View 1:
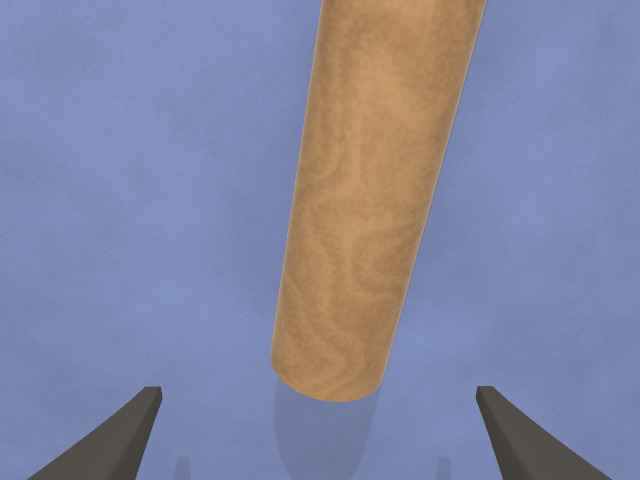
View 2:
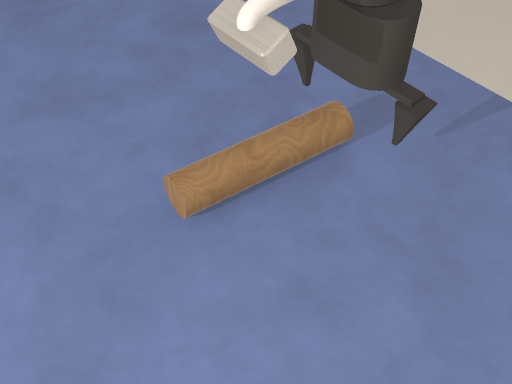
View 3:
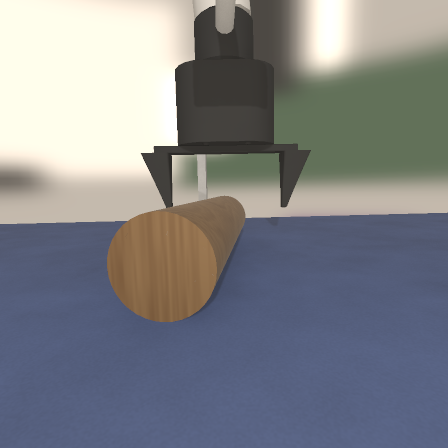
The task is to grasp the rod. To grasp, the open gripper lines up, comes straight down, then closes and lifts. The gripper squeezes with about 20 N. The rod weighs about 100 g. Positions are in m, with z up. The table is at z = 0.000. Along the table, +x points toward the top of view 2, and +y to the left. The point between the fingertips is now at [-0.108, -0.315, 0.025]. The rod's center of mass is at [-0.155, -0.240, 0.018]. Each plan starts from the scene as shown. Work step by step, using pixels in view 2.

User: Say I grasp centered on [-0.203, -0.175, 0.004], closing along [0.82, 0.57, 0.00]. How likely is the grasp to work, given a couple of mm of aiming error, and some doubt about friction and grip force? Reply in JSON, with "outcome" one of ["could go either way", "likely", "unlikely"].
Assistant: Open fingertips: [149, 174] and [212, 254]
Their height above the table: 0.004 m
Way in: clear.
The fingers overlap it by 0.033 m from their tips.
Width at the pads: 0.036 m
Once gripped, the pads press on it head-on.
Weight: about 100 g
Center of mass: [262, 156], 0.081 m horizontally from the middle of where it's gripped
The pads can hold that.
Answer: {"outcome": "likely"}

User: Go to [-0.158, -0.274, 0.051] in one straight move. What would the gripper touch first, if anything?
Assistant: Path of the gripper's tip: [348, 112] to [306, 130]
Height above the table: 0.025 m to 0.051 m
Nothing is in the way.
Answer: Nothing
